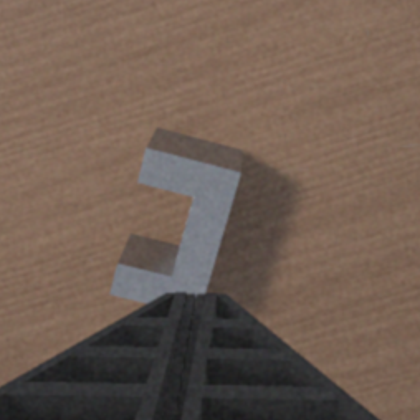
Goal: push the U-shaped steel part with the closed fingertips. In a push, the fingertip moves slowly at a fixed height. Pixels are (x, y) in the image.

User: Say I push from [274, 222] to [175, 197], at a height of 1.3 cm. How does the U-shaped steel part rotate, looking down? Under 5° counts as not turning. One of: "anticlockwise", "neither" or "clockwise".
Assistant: anticlockwise
